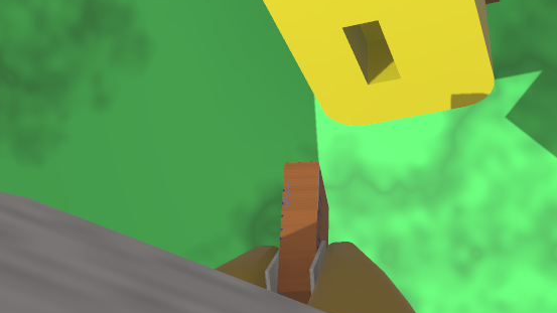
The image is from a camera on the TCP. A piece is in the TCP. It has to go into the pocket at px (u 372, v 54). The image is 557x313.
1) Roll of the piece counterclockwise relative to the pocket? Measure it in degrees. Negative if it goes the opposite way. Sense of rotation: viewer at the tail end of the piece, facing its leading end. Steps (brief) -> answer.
Across its leading end, its midline runs from (291, 187) to (324, 185)
Matched to the pocket, that would run from (292, 188) to (323, 183)
So it's rolled about 12° clockwise
So: -12
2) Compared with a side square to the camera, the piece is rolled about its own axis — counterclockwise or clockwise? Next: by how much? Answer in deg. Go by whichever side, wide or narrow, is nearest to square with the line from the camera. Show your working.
Across its leading end, its midline runs from (291, 187) to (324, 185)
Square to the camera, that would run from (291, 185) to (324, 187)
So it's rolled about 9° counterclockwise
So: 9 degrees counterclockwise
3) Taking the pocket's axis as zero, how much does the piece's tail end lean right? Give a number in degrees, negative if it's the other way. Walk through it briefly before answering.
Leading end at (307, 186)
20 mm back along its center line: (303, 287)
If it were straight, that would be at (304, 287)
The difference has a component of 0.8 px left
At about 6.1 px/mm, that's 0.8 / 6.1 = 0.1 mm
Its tail end leans asin(0.1 / 20) = 0° that way
So: 0
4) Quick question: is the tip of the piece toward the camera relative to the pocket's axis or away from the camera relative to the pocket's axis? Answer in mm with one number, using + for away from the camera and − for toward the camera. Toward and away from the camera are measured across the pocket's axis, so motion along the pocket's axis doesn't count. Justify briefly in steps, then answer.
Leading end at (307, 186), pocket at (372, 54)
Gap along the axis ≈ 23.3 mm
Pushed straight in, it lands at (311, 85)
Its miss has a component of 32.7 px away from the camera
Scale that way ≈ 3.57 px/mm
Offset = 32.7 / 3.57 = 9.2 mm
So: 9.2
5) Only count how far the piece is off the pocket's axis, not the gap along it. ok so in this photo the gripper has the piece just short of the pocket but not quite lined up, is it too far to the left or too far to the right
too far to the left
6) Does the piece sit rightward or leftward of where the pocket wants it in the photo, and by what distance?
Leftward, 11.5 mm
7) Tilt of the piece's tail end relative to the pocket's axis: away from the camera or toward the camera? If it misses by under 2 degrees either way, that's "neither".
neither
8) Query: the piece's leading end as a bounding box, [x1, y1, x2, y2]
[284, 161, 329, 209]
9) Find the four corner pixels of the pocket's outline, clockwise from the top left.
(342, 27), (378, 20), (401, 78), (367, 84)
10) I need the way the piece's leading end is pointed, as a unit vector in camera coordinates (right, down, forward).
[-0.03, -0.85, 0.52]
